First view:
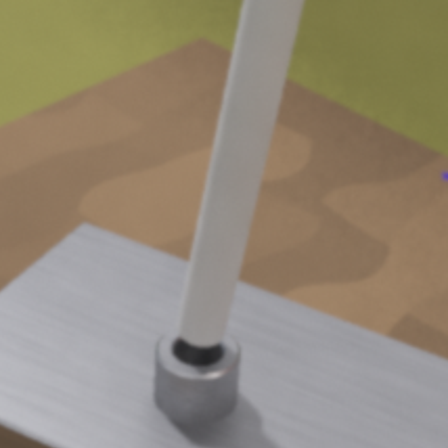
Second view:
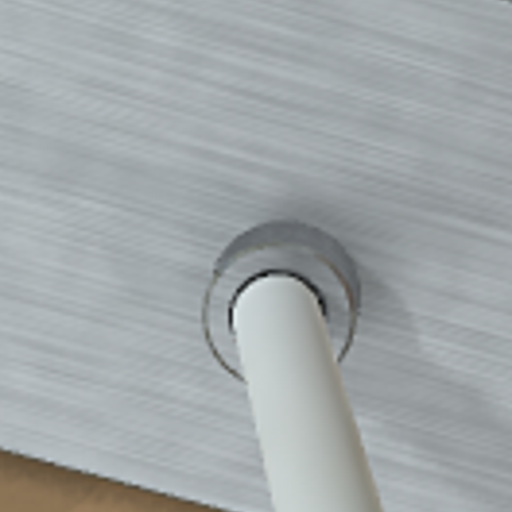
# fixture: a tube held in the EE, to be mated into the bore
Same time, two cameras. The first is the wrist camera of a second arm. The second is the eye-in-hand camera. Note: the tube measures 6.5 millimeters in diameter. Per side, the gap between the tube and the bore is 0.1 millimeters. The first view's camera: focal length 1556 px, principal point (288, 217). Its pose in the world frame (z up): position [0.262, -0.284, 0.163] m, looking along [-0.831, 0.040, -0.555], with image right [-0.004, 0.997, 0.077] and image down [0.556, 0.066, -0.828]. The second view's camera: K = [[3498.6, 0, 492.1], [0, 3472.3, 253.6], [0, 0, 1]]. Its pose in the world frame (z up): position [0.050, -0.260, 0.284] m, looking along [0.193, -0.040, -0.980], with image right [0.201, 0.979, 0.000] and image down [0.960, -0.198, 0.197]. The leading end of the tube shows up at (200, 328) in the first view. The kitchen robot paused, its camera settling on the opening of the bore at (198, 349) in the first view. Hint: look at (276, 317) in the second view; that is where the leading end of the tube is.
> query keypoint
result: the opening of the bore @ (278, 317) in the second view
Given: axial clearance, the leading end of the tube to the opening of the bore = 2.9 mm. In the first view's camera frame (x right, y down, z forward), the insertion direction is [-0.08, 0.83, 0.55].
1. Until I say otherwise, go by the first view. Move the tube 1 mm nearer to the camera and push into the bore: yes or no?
No. Tilt the tube's tail end 7° to the left and 6° further from the camera, pivoting on its leading end. Then make that move, and push it straight in.
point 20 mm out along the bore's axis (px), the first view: (205, 224)
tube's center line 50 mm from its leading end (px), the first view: (271, 12)
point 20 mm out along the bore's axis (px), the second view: (261, 380)
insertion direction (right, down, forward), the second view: [0.00, -0.20, 0.98]
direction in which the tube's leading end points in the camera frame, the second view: [-0.14, -0.28, 0.95]
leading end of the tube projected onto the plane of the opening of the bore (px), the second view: (279, 308)
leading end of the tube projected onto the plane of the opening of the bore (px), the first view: (199, 346)
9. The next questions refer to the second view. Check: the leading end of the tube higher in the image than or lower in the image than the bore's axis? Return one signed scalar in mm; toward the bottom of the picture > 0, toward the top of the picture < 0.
-1
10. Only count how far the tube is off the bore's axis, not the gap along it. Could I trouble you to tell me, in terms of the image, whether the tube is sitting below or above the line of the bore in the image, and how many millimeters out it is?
Above, 1 mm
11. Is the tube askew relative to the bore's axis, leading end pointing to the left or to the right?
left
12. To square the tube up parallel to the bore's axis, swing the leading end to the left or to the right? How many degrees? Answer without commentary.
right, 8°
